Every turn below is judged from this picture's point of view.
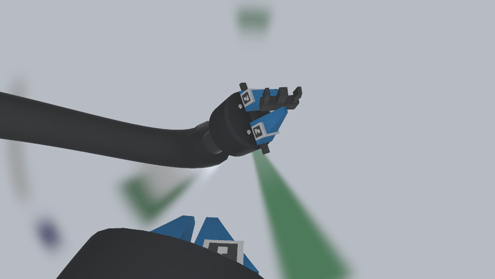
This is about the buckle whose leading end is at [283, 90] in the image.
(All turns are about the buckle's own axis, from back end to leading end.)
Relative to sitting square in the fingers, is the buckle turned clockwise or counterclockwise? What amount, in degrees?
14° clockwise
